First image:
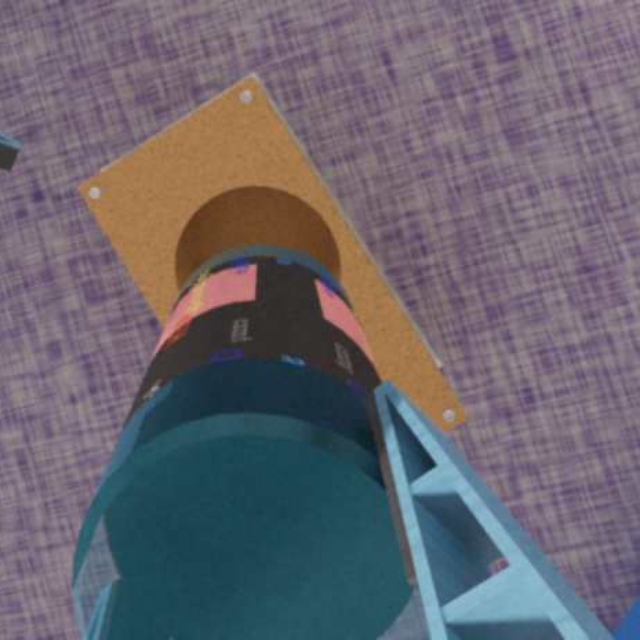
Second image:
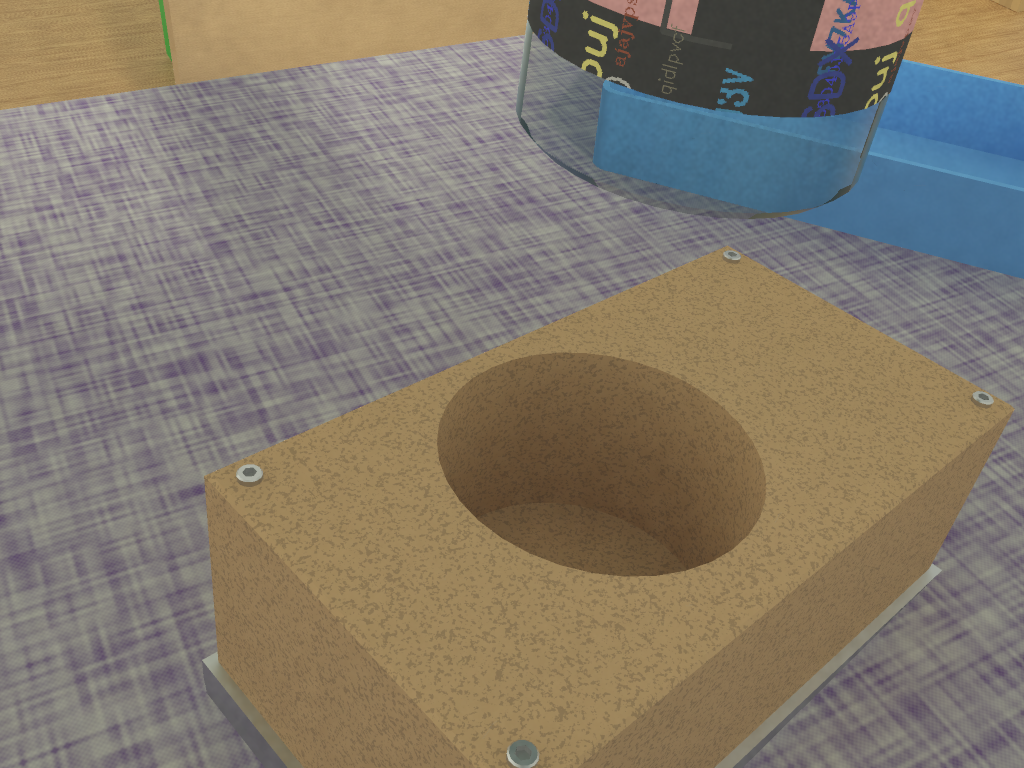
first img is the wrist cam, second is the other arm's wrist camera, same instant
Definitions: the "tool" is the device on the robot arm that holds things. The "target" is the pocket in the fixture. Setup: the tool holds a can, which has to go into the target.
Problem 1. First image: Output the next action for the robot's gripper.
It's lined up and straight, so guide it straight in.
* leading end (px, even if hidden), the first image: x=263, y=334
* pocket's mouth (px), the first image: x=256, y=268
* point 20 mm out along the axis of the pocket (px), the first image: x=255, y=283
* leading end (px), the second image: x=684, y=139
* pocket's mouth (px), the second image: x=602, y=450
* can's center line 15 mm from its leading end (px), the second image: x=708, y=43
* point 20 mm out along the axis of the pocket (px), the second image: x=622, y=365
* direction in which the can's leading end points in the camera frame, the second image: [-0.13, 0.79, 0.60]
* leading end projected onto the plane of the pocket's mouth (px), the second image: x=612, y=440
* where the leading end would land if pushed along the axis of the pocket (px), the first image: x=263, y=275

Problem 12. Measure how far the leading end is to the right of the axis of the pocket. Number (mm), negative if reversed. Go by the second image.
1.5

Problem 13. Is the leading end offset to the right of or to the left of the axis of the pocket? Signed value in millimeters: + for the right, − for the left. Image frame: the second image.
1.5
